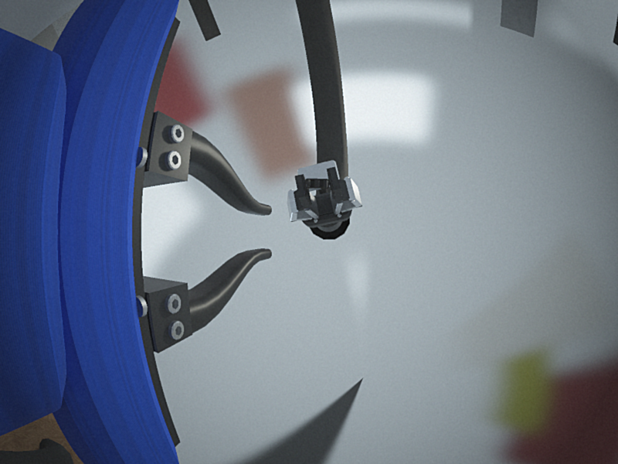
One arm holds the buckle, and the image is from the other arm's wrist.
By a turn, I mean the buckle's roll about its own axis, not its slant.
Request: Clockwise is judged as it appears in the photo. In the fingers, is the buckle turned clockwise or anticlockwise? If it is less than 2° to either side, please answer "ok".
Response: clockwise
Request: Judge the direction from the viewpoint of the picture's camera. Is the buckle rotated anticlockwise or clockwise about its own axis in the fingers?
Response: clockwise
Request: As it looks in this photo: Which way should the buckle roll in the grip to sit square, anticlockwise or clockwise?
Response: anticlockwise
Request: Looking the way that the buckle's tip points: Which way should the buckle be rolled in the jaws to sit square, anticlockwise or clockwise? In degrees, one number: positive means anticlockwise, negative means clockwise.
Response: -14.7
